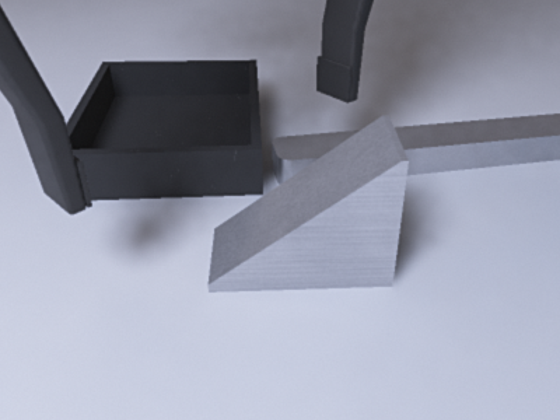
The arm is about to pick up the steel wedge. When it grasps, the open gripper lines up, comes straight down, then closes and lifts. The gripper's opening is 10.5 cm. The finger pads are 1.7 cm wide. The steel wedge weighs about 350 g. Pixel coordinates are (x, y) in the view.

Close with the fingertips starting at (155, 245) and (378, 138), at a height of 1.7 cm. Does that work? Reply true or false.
false
